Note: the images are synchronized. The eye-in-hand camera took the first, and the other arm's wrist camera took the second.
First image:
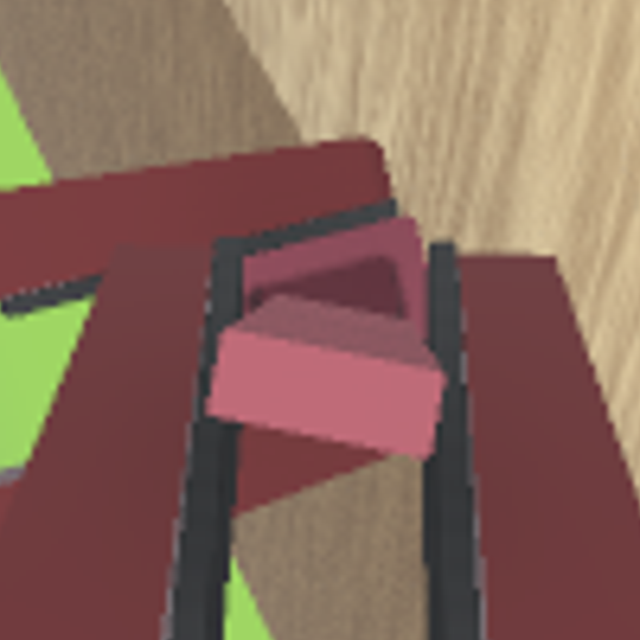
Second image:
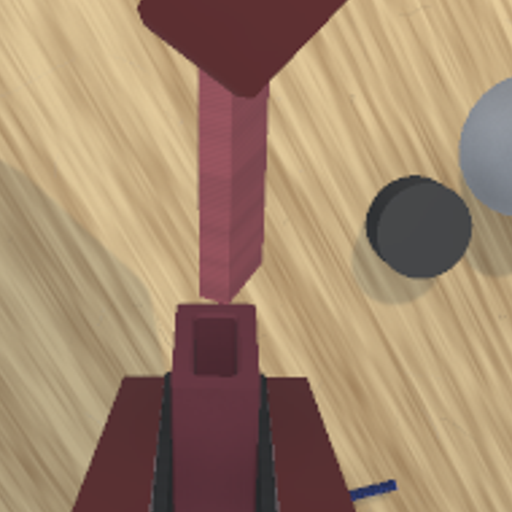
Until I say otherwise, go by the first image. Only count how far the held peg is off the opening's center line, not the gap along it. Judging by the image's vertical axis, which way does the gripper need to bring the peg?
Up
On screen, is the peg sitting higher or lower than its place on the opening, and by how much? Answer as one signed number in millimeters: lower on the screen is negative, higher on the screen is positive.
-1.4 mm
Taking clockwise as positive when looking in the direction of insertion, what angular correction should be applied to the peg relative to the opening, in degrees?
-25°
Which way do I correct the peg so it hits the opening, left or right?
left
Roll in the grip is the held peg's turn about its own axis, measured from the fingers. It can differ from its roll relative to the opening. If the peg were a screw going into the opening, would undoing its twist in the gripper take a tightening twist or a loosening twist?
It would take a loosening twist of 10 degrees.
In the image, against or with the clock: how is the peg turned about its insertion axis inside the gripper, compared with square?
with the clock
